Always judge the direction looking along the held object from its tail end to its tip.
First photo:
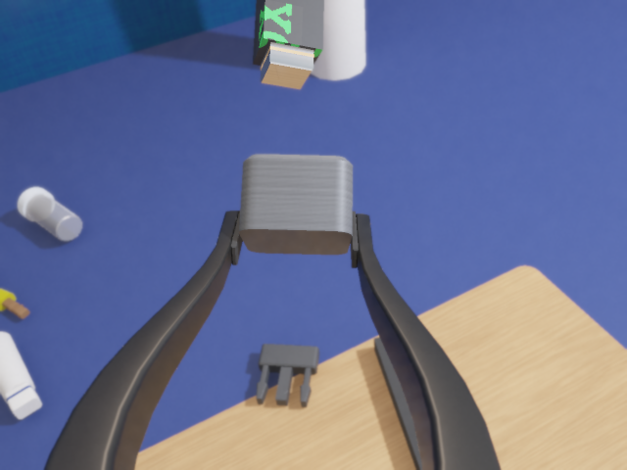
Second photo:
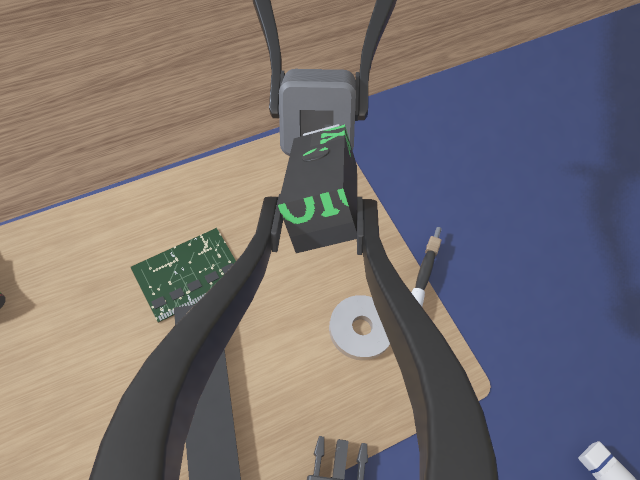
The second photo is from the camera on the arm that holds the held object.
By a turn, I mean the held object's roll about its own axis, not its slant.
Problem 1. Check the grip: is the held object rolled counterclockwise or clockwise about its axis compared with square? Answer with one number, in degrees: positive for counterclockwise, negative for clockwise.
+17

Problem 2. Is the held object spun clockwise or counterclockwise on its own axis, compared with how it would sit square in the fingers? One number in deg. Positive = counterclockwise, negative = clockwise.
+17

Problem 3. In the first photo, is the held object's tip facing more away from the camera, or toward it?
toward
